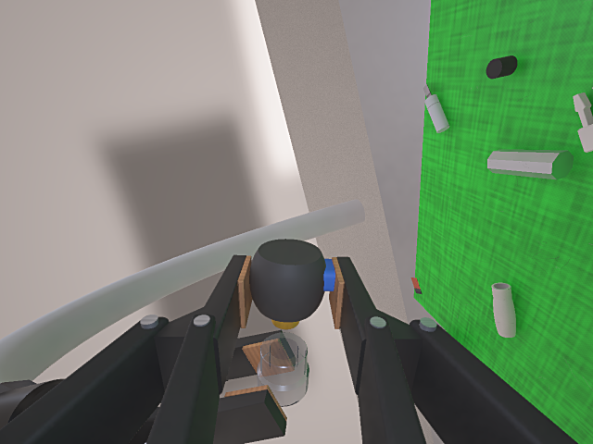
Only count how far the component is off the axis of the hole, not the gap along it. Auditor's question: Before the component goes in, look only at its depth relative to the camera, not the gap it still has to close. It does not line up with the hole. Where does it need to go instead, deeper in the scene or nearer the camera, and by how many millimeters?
Nearer the camera, 4.7 mm
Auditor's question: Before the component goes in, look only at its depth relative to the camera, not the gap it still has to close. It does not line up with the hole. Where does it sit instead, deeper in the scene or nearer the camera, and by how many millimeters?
Deeper in the scene, 4.7 mm
